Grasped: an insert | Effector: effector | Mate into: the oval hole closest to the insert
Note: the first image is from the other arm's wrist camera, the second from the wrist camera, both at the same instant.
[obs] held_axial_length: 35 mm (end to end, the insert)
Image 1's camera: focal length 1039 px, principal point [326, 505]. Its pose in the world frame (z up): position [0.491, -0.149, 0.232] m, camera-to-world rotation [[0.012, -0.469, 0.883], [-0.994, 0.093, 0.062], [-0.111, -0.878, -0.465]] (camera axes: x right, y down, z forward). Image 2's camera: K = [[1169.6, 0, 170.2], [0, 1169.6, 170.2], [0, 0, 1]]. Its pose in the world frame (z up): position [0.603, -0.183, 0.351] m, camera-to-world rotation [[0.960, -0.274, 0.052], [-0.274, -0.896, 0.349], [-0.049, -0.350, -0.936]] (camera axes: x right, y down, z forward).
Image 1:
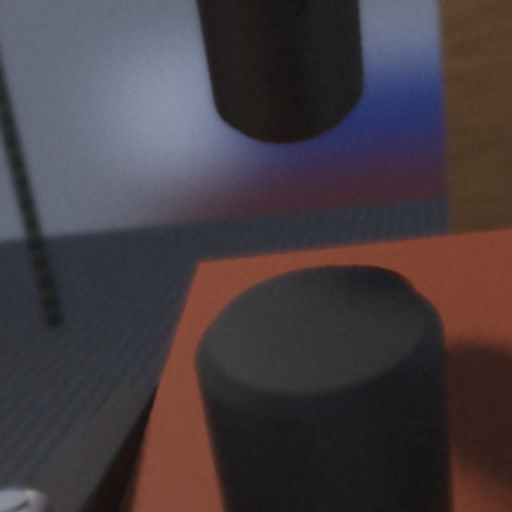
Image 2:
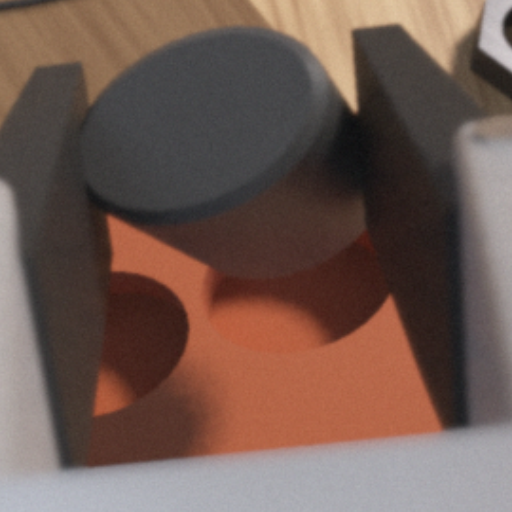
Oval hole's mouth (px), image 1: [341, 300]
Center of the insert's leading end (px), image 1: [289, 97]
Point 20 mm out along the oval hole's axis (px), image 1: [324, 144]
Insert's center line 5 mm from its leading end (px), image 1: [284, 55]
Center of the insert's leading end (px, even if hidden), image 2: [285, 201]
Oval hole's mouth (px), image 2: [298, 279]
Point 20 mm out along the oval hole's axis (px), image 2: [296, 240]
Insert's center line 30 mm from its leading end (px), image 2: [208, 135]
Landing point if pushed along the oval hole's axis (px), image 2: [289, 257]
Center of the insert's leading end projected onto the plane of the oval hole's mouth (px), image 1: [315, 303]
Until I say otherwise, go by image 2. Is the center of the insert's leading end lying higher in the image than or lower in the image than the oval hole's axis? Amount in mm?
Higher, 3.2 mm
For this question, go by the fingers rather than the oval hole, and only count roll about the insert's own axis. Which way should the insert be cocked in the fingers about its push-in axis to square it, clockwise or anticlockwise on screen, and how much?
clockwise, 12°
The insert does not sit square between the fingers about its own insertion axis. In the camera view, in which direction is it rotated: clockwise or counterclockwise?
Counterclockwise
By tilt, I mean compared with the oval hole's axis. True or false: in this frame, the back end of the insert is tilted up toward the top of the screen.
False
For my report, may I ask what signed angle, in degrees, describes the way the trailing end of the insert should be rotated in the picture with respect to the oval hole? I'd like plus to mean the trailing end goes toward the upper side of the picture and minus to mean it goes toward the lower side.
+5°
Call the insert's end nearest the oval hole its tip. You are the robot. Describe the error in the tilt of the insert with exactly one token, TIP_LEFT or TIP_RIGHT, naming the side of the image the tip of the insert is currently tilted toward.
TIP_RIGHT
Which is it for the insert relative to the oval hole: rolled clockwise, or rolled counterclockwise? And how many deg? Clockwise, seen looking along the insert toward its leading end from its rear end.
0 deg
